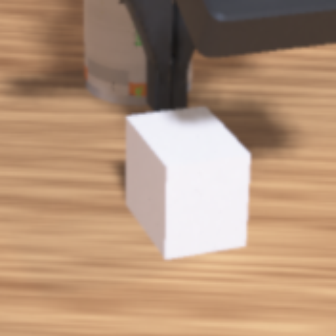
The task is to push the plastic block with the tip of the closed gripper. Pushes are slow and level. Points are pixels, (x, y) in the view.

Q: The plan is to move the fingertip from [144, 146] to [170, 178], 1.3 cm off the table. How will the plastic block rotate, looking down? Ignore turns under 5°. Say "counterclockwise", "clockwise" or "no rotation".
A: no rotation
